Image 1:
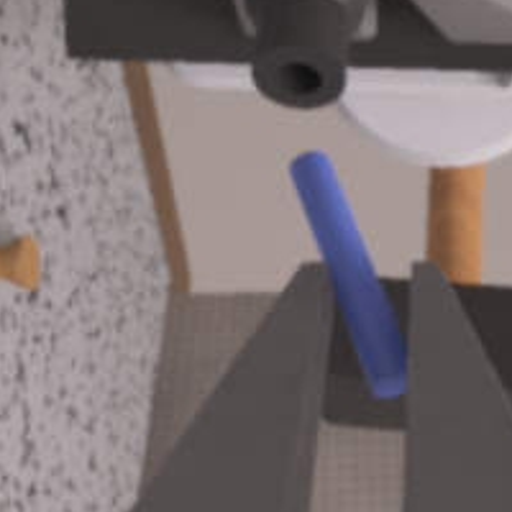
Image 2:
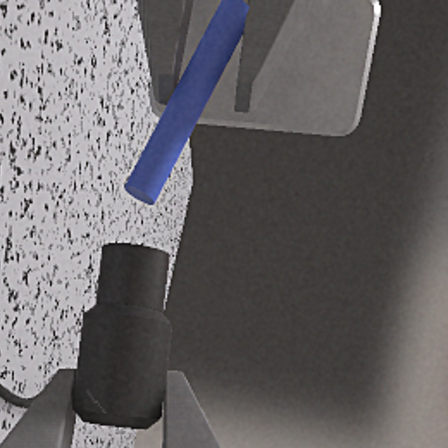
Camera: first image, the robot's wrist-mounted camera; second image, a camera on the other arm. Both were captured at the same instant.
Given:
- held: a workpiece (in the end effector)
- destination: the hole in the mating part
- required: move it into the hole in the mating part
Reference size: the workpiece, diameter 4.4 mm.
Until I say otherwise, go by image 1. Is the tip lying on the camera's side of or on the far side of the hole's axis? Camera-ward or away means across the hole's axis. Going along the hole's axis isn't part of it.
Far side
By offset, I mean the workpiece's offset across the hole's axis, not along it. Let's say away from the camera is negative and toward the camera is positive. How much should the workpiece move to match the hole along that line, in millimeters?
+6 mm
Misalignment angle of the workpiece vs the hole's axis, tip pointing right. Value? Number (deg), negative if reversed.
-19
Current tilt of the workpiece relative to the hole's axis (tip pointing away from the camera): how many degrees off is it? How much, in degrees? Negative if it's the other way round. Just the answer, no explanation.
7
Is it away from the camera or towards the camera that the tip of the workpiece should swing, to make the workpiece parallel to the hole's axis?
Towards
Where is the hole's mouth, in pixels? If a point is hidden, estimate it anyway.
(299, 78)
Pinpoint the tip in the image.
(309, 166)
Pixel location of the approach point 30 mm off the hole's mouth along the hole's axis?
(278, 352)
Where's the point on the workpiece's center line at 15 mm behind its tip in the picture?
(354, 280)
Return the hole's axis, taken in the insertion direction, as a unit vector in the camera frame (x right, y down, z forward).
[-0.02, -0.90, 0.44]
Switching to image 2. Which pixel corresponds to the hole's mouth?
(136, 251)
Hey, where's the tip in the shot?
(139, 195)
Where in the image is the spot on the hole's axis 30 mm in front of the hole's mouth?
(162, 30)
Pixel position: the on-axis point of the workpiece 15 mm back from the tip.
(193, 91)
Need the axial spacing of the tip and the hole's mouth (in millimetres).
6 mm
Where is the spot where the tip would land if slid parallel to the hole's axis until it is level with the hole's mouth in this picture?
(133, 240)
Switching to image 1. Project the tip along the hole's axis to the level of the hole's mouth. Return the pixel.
(312, 121)
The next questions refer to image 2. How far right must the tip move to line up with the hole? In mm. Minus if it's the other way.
0
